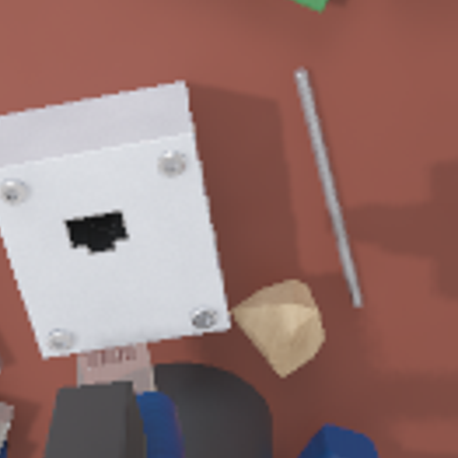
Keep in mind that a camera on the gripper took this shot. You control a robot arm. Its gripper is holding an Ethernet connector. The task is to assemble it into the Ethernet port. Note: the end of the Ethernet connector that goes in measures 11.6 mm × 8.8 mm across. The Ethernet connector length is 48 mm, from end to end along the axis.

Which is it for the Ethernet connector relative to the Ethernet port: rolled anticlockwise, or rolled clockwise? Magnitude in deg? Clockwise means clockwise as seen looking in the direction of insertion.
0°
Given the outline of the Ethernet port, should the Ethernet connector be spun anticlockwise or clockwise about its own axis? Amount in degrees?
0°
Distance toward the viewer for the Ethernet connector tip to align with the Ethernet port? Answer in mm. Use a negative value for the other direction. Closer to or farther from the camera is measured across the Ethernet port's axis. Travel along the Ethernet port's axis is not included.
-0.4
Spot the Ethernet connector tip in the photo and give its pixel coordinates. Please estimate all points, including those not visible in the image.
(115, 363)
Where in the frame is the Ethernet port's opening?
(96, 229)
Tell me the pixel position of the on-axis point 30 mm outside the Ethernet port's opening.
(90, 327)
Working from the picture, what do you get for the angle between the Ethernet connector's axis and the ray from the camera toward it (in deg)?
39
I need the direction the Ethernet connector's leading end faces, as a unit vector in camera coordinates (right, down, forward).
[-0.05, -0.36, 0.93]
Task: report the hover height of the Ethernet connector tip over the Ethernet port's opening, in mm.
39.0
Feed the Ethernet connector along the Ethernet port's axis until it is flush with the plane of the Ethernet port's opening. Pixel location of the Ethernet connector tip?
(118, 228)
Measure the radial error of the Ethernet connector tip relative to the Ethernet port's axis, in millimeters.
4.6
